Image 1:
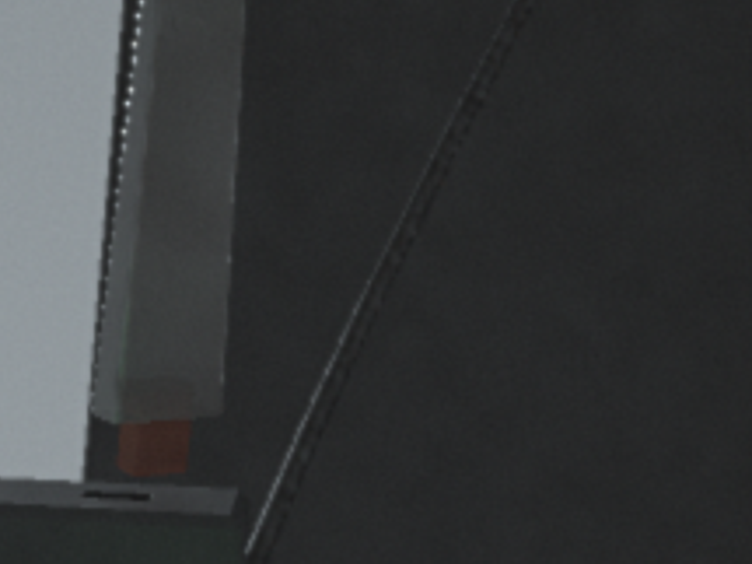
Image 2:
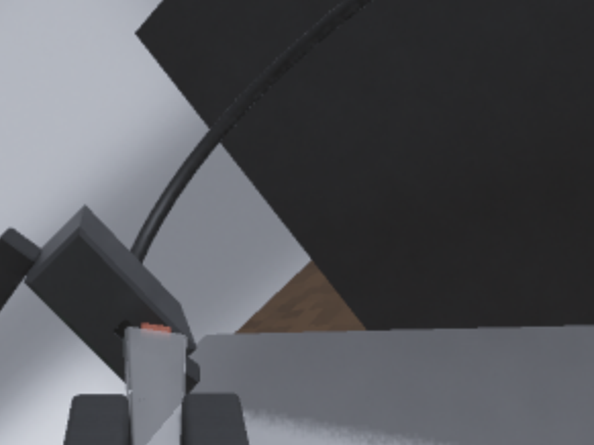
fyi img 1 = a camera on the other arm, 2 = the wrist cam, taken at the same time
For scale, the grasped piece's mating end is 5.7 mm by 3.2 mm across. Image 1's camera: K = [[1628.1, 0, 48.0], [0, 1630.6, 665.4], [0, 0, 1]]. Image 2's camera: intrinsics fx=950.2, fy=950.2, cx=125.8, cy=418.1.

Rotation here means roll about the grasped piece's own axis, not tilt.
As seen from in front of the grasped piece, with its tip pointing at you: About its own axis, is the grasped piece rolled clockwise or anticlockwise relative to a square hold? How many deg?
9° anticlockwise

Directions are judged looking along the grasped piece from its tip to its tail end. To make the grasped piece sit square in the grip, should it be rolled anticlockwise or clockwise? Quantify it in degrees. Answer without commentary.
9° clockwise

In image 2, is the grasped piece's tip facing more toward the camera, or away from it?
Away
